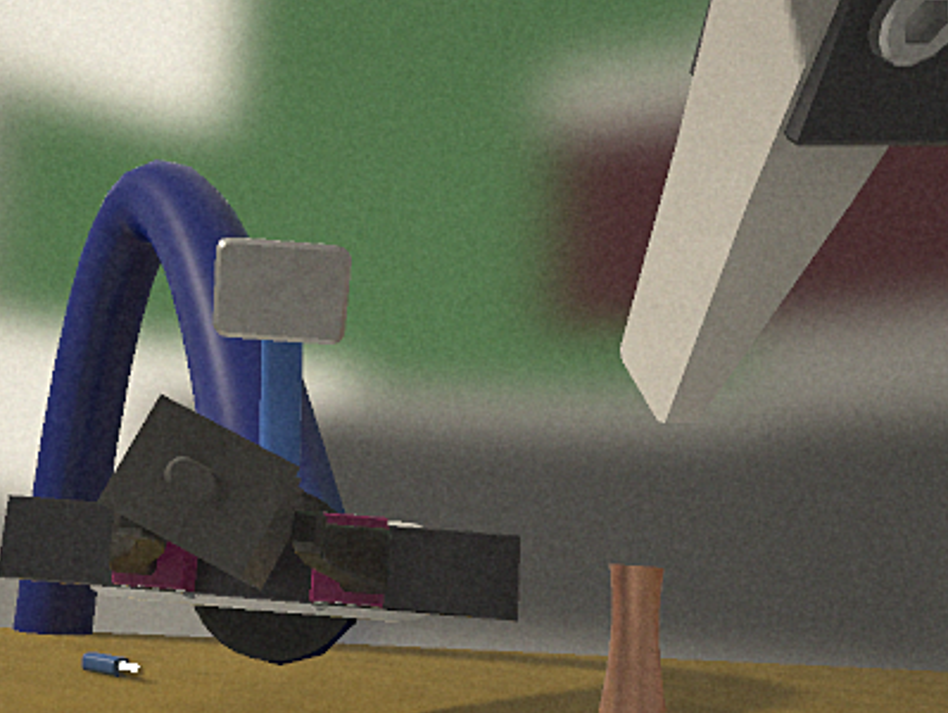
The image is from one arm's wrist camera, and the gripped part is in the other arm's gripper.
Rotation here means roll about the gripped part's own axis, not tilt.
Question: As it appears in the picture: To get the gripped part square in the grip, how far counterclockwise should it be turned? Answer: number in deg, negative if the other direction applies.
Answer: 24
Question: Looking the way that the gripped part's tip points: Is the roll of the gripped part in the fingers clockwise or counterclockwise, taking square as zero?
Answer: Counterclockwise
